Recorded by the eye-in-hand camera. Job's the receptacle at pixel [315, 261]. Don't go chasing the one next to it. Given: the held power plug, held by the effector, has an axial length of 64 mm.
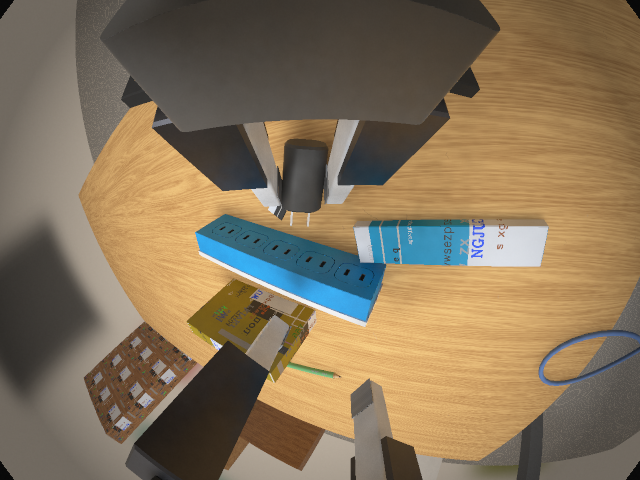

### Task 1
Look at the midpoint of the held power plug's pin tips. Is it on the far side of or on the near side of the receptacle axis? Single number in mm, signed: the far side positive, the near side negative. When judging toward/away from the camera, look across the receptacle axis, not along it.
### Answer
8.6
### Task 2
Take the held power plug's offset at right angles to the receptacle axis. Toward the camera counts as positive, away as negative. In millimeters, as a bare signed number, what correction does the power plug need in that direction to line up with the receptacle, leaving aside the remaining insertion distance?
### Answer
8.6
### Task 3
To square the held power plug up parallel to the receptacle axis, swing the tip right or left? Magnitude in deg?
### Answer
Right, 4°
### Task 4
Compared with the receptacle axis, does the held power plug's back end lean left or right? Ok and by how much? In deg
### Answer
Right, 4°
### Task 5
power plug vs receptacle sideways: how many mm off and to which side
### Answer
13.3 mm, left
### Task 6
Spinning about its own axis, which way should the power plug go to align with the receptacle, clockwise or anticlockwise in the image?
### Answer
It should go clockwise.
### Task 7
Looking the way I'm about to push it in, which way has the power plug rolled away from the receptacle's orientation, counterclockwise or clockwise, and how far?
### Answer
Counterclockwise, 31°.
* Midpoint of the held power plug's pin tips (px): (299, 224)
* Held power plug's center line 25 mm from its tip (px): (301, 194)
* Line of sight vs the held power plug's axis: 59°
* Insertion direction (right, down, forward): [-0.04, 0.83, 0.55]
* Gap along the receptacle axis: 29.7 mm
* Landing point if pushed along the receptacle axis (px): (299, 255)
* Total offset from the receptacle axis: 15.8 mm
